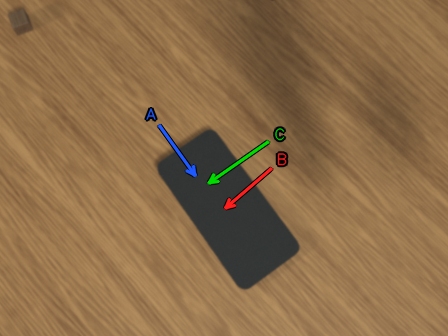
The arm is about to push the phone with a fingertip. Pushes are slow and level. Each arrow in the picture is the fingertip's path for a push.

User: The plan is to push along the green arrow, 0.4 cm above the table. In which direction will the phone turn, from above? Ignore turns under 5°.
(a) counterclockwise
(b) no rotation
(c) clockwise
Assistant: a

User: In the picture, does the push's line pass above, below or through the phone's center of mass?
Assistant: Above it

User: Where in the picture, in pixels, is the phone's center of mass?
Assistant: (226, 207)
